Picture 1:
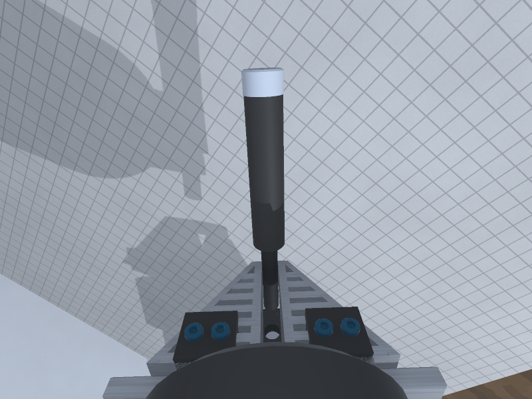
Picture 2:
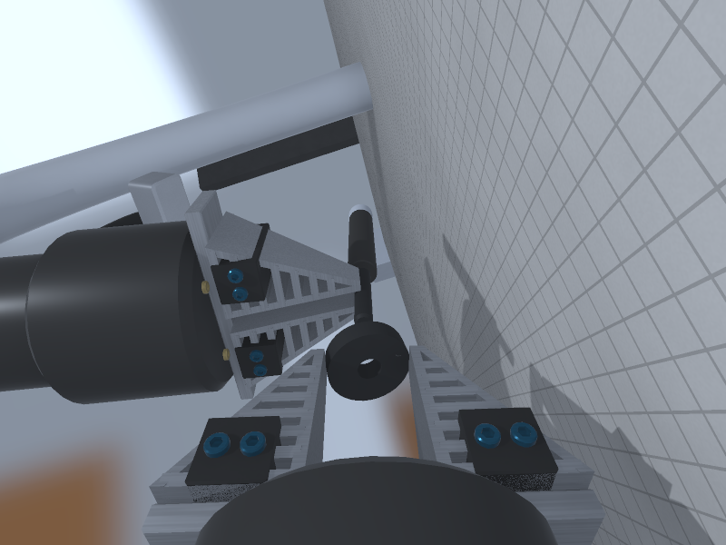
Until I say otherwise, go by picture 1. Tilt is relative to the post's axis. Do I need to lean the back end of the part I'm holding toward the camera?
Yes.
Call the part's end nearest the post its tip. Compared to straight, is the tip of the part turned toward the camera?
Yes
